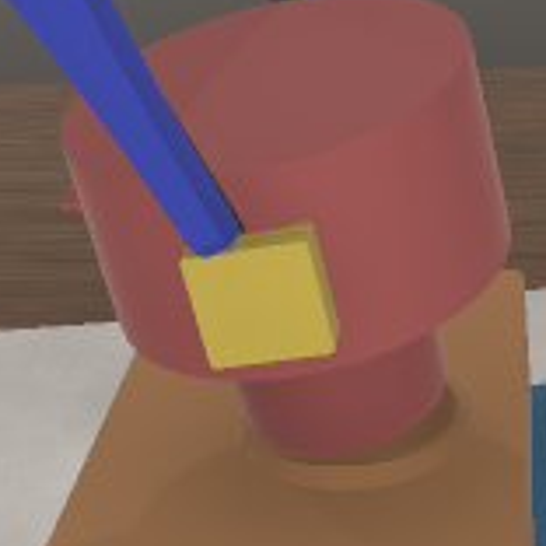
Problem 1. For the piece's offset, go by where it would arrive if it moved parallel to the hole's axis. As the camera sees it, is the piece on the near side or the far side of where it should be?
the near side
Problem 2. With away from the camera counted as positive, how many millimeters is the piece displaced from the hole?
-4 mm
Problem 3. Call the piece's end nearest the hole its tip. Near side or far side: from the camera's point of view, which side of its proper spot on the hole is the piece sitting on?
Near side
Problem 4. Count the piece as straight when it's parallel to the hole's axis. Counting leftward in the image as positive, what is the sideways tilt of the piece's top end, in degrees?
7.9°
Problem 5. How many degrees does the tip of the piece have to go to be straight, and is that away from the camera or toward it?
6.8°, toward the camera
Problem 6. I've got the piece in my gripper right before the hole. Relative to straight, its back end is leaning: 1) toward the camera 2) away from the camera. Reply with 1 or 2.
1
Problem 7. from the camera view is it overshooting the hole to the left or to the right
to the left
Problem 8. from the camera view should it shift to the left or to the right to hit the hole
to the right
